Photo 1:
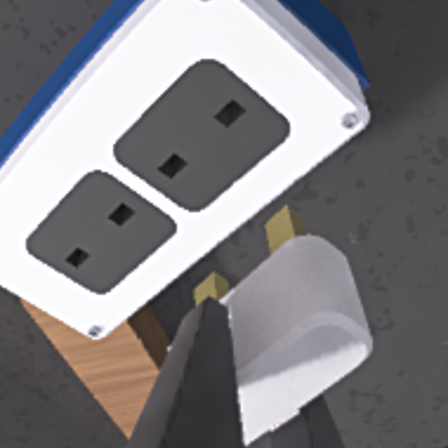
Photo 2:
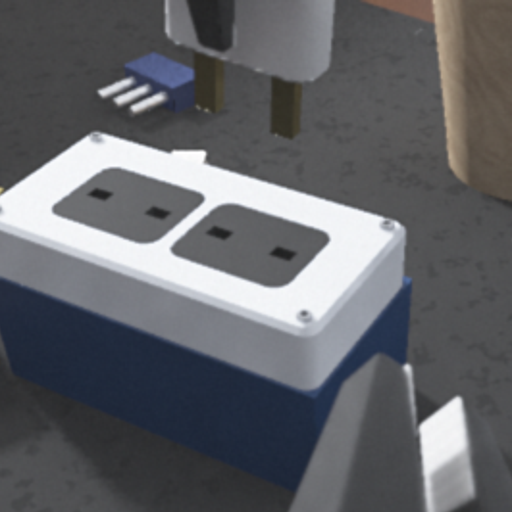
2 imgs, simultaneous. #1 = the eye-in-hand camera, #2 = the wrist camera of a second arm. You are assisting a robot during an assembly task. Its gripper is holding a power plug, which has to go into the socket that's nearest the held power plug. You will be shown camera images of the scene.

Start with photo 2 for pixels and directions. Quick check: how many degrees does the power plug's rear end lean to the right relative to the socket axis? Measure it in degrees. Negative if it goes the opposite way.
4
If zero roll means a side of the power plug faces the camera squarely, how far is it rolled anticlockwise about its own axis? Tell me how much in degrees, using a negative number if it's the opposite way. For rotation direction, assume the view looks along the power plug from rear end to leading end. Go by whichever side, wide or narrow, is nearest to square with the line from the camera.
-30
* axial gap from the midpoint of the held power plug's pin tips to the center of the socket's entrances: 44.2 mm
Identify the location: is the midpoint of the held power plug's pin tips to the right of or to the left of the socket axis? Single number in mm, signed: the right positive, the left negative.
1.1
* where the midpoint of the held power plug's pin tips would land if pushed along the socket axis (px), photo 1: (242, 142)
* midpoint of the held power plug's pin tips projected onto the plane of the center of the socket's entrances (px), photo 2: (256, 264)
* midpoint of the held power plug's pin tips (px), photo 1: (245, 251)
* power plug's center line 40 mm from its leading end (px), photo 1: (265, 397)
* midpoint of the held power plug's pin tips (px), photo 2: (246, 121)
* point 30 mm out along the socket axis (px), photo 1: (196, 208)
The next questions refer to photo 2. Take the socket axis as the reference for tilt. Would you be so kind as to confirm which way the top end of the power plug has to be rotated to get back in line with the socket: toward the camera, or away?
Away
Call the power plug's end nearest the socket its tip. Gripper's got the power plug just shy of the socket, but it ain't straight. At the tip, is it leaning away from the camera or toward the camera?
Away
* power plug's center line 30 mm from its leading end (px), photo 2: (248, 4)
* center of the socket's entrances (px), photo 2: (250, 243)
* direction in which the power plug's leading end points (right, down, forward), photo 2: [-0.07, 0.67, 0.74]
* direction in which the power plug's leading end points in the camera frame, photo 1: [-0.02, -0.71, 0.70]
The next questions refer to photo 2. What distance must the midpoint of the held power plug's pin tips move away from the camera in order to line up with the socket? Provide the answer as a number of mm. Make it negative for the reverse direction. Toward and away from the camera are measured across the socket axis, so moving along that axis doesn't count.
10.7
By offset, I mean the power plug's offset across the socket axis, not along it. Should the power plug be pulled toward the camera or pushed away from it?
pushed
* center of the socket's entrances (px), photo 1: (200, 140)
